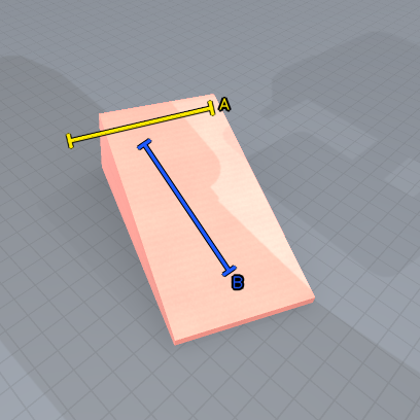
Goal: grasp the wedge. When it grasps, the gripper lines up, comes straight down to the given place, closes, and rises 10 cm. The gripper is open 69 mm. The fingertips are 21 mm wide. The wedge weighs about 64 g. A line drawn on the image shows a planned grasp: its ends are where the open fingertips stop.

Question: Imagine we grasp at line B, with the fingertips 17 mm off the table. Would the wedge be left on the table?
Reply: Yes
